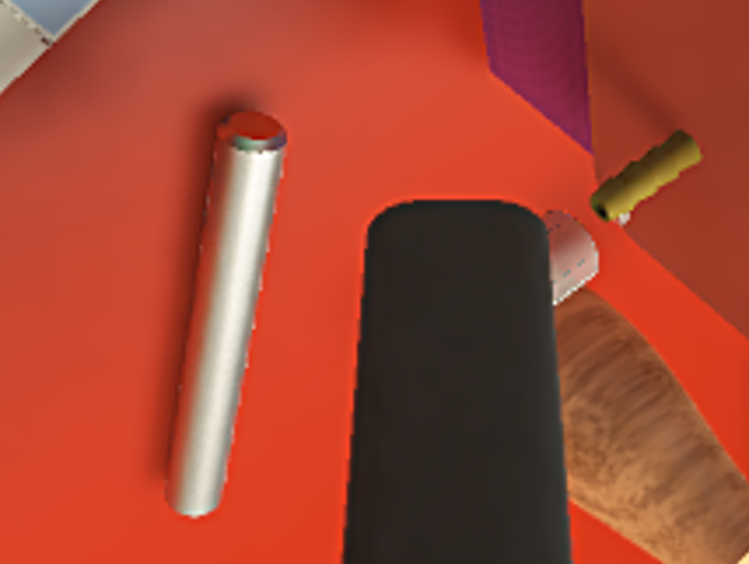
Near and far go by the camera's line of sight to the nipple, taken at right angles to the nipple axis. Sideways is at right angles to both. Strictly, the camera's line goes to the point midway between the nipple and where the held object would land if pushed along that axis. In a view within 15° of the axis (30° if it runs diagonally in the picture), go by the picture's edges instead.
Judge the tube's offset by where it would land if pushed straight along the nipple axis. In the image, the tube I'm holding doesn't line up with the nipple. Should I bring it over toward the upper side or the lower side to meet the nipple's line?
upper

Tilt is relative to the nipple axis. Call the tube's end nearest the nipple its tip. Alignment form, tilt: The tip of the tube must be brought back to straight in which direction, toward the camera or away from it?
The tip must be brought back 10° toward the camera.

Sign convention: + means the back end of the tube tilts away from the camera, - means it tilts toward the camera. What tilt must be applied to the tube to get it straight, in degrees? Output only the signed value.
+10
